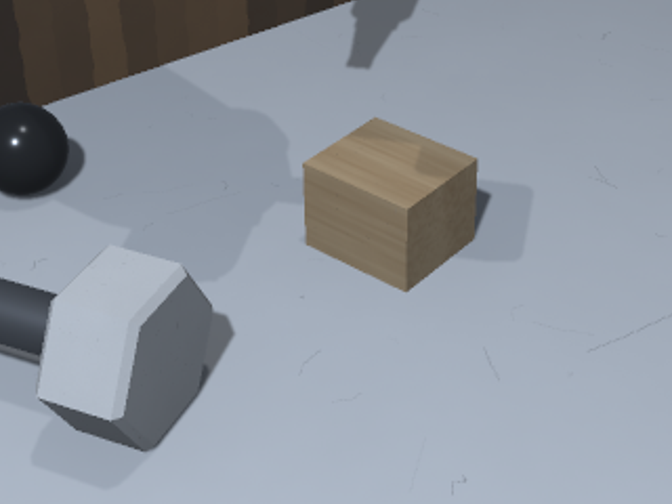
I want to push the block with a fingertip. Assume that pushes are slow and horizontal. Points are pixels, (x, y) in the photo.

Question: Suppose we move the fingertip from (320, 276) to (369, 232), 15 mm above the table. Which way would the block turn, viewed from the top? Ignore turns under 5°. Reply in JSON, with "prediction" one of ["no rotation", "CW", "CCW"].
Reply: {"prediction": "no rotation"}
